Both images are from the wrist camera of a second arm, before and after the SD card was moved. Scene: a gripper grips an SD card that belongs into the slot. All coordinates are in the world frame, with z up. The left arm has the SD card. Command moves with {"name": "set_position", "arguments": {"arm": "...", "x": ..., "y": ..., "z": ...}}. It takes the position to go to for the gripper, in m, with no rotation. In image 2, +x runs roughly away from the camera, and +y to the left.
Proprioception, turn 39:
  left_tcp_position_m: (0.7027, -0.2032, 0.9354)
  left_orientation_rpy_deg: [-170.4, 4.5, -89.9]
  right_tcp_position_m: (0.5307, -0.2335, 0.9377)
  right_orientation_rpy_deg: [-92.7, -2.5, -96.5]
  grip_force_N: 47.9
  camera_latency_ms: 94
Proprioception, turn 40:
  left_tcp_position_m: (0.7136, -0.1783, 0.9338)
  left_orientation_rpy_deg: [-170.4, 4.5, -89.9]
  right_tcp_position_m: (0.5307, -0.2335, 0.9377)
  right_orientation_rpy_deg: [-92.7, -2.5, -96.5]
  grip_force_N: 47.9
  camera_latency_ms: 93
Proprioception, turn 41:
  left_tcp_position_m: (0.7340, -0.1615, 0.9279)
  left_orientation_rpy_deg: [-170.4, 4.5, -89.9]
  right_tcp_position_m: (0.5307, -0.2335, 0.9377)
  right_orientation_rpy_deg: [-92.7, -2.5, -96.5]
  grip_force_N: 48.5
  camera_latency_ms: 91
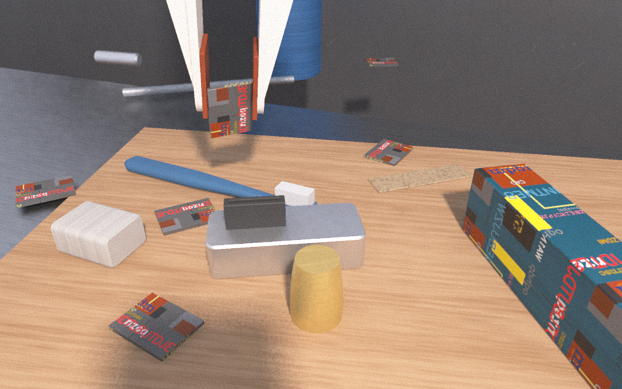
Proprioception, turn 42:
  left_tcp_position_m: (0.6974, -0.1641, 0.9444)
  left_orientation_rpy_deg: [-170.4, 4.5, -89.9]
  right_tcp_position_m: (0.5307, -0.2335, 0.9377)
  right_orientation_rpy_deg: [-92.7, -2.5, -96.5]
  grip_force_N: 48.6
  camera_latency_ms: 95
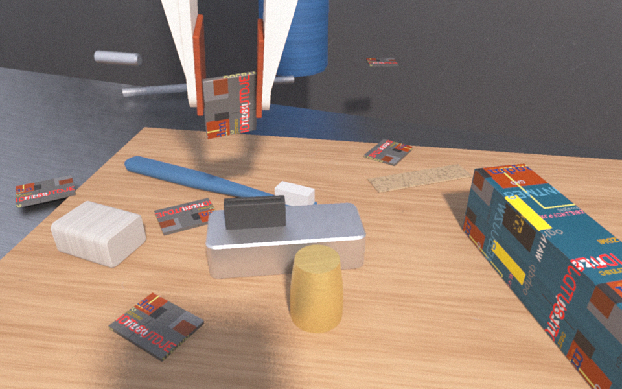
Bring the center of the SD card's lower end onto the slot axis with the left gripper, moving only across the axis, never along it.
{"name": "set_position", "arguments": {"arm": "left", "x": 0.6782, "y": -0.1733, "z": 0.9444}}
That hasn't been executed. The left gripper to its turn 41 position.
{"name": "set_position", "arguments": {"arm": "left", "x": 0.7340, "y": -0.1615, "z": 0.9279}}
